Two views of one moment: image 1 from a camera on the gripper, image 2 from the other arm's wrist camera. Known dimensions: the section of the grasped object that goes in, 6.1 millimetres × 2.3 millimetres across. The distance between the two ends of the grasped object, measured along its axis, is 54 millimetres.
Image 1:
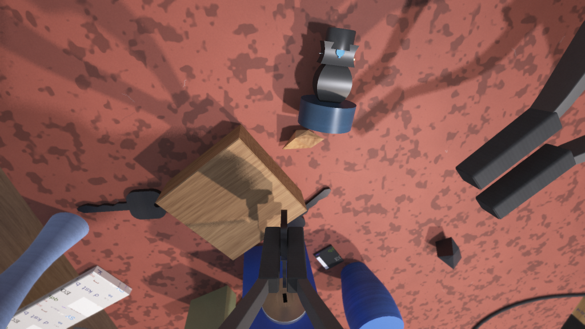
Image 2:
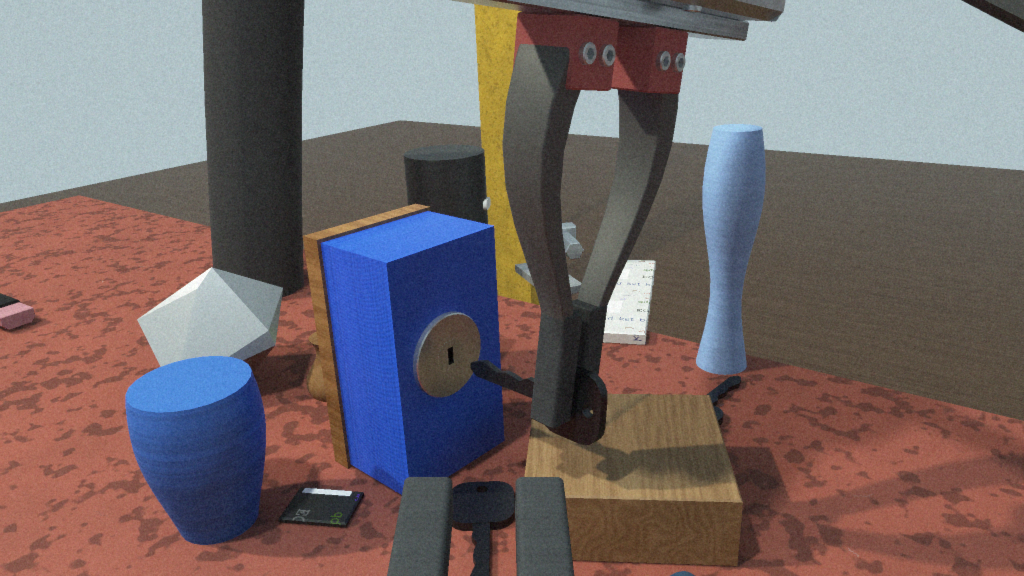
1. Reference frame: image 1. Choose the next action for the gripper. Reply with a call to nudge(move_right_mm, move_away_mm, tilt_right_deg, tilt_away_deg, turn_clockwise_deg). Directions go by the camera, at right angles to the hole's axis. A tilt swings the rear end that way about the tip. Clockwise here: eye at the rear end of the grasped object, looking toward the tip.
nudge(0.1, -0.1, 0, 0, -7)
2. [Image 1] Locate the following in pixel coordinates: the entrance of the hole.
(284, 297)
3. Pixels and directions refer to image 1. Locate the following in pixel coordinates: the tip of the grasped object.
(284, 286)
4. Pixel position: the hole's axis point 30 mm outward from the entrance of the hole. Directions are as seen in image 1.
(284, 264)
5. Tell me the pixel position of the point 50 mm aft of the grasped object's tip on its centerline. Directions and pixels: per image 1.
(284, 224)
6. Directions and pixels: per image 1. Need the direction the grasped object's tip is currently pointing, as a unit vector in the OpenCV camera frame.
[-0.01, 0.89, 0.46]
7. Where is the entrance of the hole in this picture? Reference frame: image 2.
(450, 355)
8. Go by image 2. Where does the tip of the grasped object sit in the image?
(472, 364)
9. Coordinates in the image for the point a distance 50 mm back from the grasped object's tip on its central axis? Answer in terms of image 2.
(592, 410)
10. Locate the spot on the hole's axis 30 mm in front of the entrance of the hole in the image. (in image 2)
(514, 381)
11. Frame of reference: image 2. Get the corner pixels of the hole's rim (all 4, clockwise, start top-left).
(447, 348), (452, 346), (453, 362), (448, 365)
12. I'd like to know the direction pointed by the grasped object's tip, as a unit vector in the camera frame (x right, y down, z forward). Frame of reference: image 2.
[-0.74, -0.21, 0.64]
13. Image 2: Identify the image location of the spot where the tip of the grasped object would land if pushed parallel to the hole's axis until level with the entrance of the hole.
(450, 355)
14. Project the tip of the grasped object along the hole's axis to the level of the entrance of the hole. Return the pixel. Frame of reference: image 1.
(284, 297)
